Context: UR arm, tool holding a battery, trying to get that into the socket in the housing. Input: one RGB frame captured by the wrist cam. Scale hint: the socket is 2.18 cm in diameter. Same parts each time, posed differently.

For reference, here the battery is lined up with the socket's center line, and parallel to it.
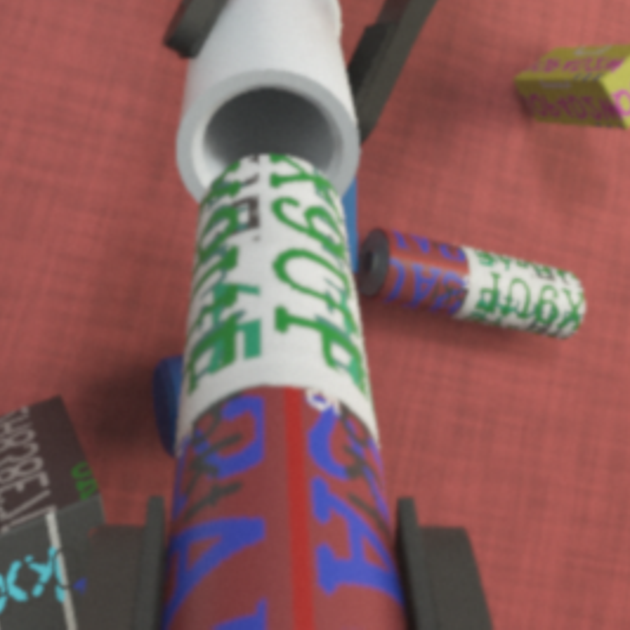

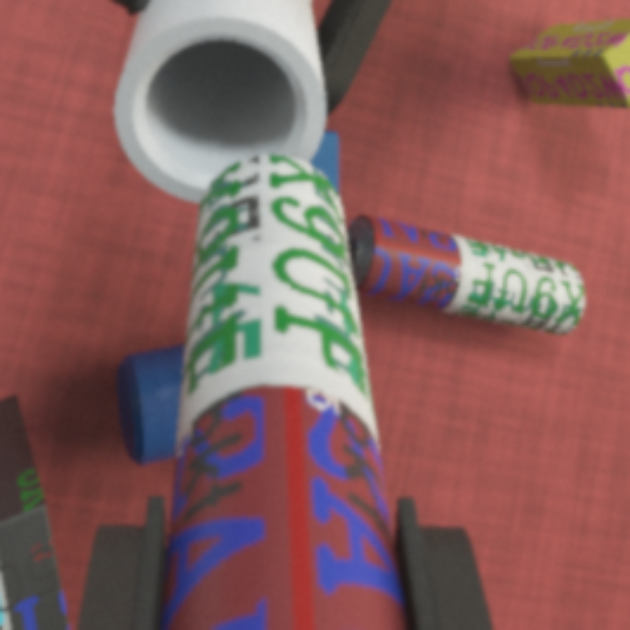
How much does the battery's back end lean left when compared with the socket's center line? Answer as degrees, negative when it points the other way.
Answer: 0
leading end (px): (269, 216)
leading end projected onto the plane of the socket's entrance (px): (269, 211)

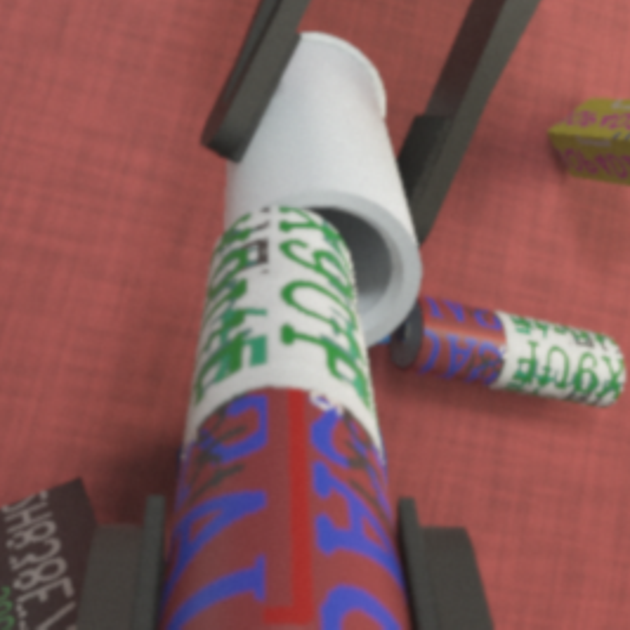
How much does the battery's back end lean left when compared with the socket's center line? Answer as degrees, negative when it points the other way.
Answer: +1
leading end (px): (280, 273)
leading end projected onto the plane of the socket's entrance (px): (279, 263)

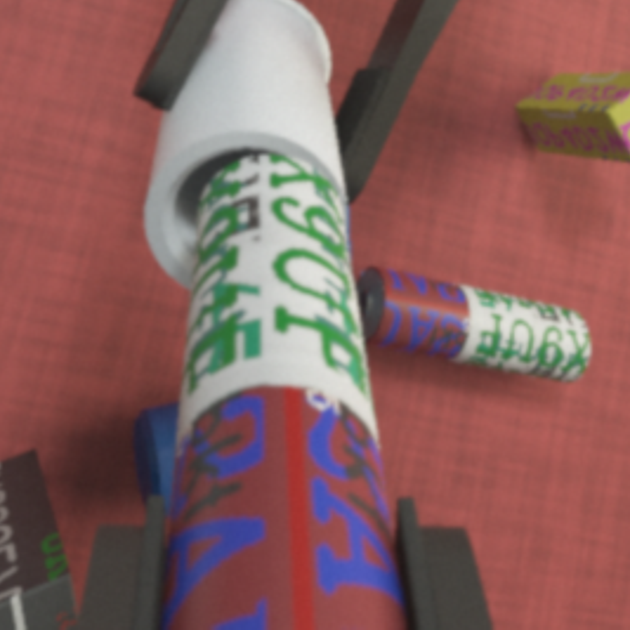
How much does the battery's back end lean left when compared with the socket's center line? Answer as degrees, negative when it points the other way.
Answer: 0
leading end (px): (269, 216)
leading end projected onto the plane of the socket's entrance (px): (269, 210)

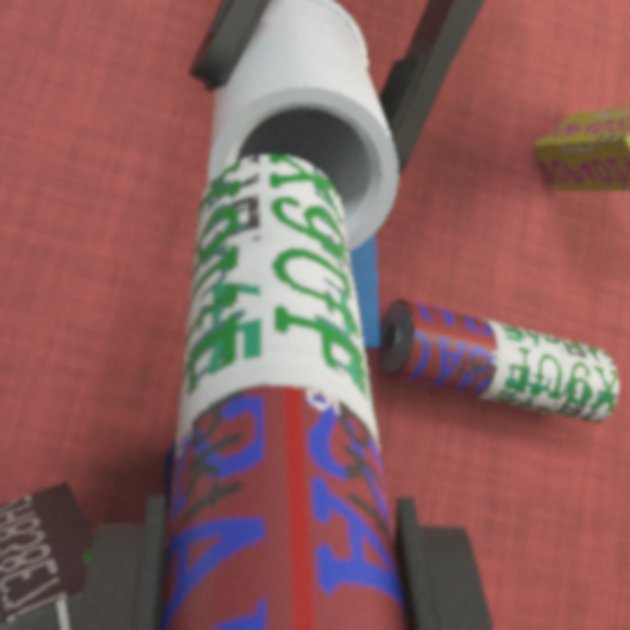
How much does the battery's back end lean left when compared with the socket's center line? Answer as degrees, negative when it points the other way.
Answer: +1
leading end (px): (269, 216)
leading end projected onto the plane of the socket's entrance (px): (268, 179)

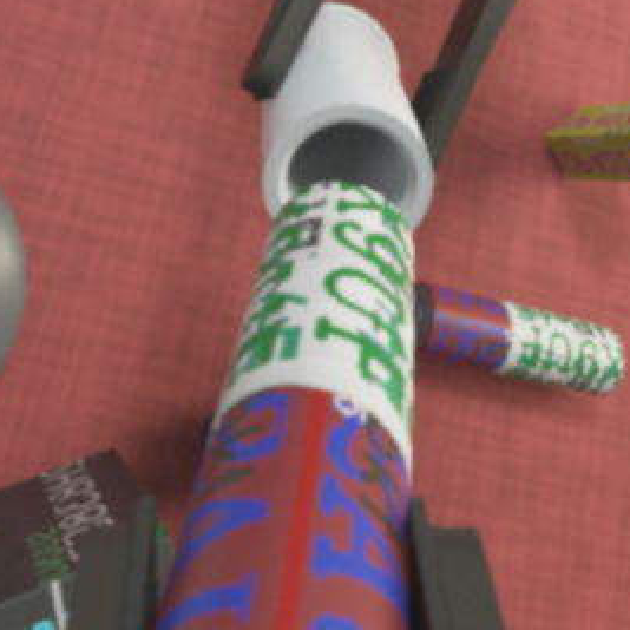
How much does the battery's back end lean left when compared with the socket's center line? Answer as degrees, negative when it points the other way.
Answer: +10
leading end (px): (340, 247)
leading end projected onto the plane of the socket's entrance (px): (325, 156)

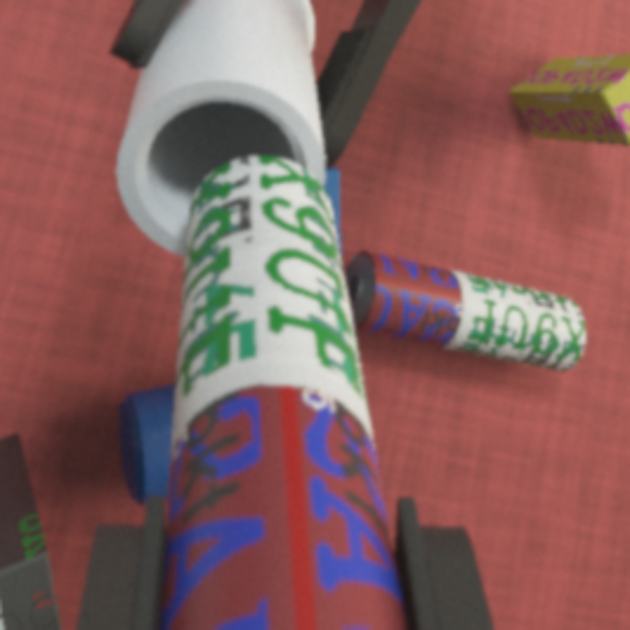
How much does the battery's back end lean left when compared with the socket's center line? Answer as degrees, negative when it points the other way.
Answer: -2
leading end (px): (260, 218)
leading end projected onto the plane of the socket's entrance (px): (260, 216)

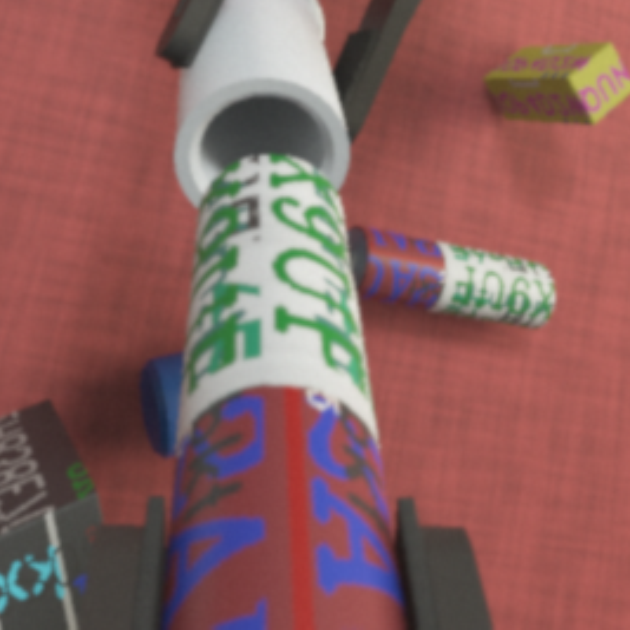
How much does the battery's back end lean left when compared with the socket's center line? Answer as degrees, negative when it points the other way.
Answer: +2
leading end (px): (269, 216)
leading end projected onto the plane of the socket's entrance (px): (261, 133)
